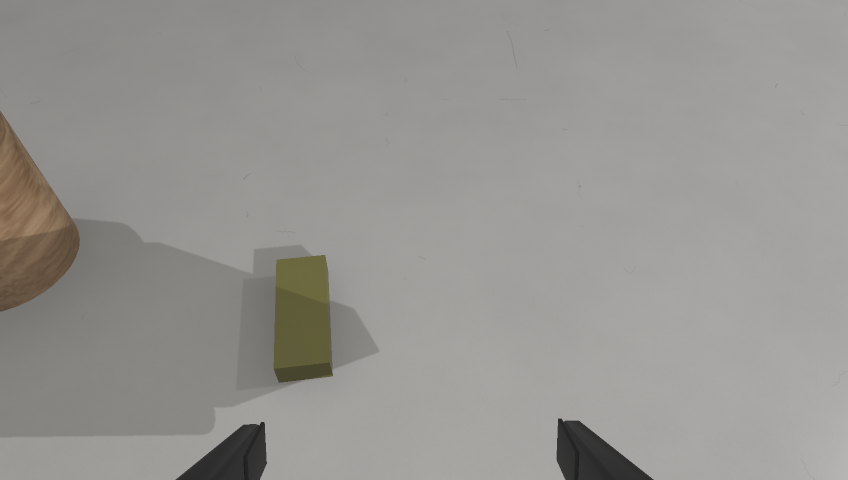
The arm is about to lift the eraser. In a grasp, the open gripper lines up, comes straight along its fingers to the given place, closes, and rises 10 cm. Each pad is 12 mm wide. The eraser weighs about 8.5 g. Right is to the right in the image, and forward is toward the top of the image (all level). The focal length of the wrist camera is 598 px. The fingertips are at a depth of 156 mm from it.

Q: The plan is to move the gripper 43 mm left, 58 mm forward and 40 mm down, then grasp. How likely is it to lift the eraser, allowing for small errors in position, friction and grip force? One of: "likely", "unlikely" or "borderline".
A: likely

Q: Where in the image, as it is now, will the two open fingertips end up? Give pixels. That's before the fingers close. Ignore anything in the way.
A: (196, 328) and (400, 327)

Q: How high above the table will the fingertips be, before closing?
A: 10 mm
